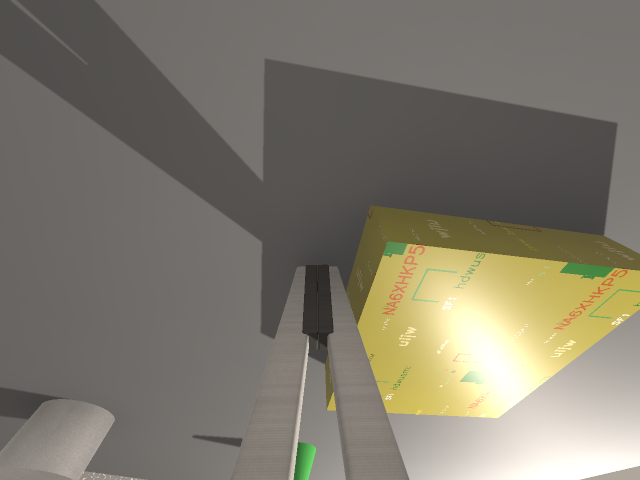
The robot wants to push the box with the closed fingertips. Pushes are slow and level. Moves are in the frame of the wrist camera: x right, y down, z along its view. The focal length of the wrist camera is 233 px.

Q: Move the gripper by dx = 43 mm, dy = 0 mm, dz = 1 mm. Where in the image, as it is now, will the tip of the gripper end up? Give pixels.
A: [398, 272]

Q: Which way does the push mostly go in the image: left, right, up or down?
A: right

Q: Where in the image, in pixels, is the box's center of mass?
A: [447, 334]

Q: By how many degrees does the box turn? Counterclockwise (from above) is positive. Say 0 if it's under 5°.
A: -15

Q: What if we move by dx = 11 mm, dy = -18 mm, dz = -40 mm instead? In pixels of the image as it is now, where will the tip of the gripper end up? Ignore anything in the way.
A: [345, 238]

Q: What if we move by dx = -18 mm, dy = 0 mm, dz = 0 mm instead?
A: [284, 273]
